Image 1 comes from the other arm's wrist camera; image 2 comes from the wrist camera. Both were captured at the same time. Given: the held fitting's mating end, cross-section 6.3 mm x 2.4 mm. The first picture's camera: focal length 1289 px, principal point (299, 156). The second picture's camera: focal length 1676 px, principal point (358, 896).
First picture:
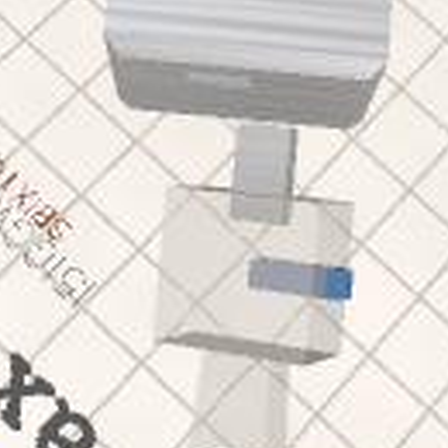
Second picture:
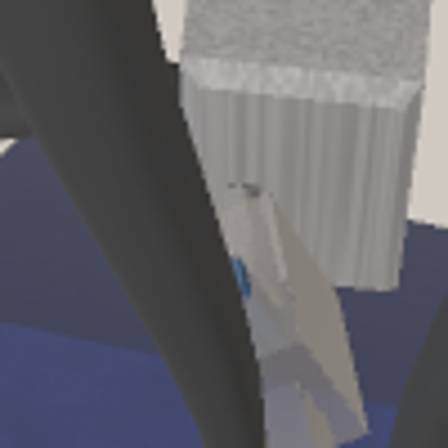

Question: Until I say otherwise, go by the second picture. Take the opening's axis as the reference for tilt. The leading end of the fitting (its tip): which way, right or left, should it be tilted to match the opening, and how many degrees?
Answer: Right, 15°
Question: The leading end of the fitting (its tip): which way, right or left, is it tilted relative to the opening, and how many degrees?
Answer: Left, 15°
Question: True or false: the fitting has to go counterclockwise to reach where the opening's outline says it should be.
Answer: False.
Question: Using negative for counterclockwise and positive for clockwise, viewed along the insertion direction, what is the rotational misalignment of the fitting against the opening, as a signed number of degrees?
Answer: -25°
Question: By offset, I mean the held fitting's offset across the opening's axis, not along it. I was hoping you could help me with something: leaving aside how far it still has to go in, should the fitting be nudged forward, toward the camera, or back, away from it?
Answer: back
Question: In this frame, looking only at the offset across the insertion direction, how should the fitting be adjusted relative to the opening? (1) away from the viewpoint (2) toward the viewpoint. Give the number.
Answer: 1
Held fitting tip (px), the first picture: (268, 125)
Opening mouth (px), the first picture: (219, 79)
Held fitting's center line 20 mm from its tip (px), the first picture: (251, 307)
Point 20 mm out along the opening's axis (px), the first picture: (202, 259)
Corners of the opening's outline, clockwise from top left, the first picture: (187, 71), (251, 78), (251, 86), (187, 80)
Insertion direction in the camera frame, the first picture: [0.08, -0.97, 0.25]
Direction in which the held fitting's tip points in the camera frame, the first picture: [0.09, -1.00, -0.01]
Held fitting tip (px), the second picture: (244, 205)
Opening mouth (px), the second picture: (244, 208)
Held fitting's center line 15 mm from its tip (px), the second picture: (269, 328)
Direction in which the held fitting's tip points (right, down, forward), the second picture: [-0.19, -0.93, 0.30]
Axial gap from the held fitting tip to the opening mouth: 4.6 mm
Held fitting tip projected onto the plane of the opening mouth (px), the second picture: (248, 169)
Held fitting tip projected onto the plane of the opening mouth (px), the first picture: (271, 85)
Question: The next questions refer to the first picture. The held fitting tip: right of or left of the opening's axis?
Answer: Right
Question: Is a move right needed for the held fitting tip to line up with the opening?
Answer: No
